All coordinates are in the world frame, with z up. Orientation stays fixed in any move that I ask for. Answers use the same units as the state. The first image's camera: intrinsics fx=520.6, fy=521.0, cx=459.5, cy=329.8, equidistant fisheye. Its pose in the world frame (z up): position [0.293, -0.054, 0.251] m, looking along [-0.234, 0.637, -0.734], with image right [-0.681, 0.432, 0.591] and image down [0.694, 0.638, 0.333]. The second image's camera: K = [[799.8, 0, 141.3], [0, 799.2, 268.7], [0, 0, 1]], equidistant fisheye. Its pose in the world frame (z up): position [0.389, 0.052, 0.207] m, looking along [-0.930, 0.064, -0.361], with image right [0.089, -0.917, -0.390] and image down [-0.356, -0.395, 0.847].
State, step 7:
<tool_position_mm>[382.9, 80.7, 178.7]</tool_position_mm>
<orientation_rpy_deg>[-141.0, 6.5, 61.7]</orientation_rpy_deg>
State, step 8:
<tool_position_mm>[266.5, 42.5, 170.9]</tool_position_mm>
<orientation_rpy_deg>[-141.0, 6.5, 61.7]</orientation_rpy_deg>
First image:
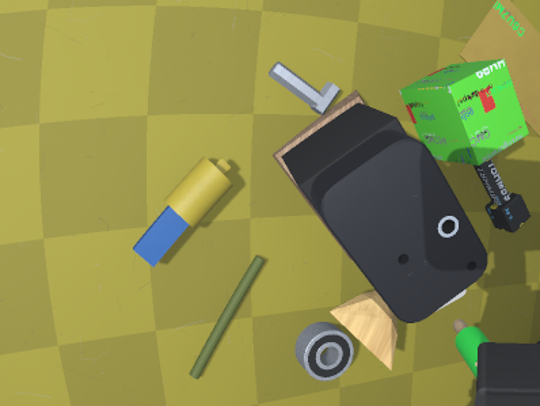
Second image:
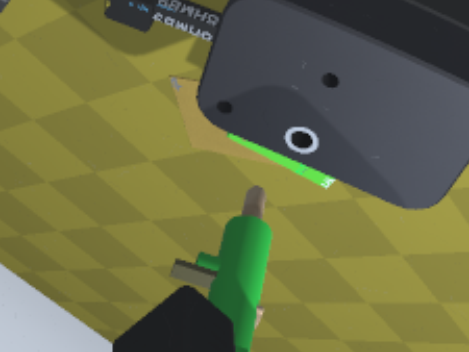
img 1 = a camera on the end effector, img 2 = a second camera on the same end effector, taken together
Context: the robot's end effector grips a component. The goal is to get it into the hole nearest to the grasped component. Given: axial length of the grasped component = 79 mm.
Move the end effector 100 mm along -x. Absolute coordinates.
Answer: [166.5, 42.5, 170.9]
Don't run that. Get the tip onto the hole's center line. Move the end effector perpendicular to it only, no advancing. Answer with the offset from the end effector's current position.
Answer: [0.3, -6.5, -0.1]
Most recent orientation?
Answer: [-141.0, 6.5, 61.7]
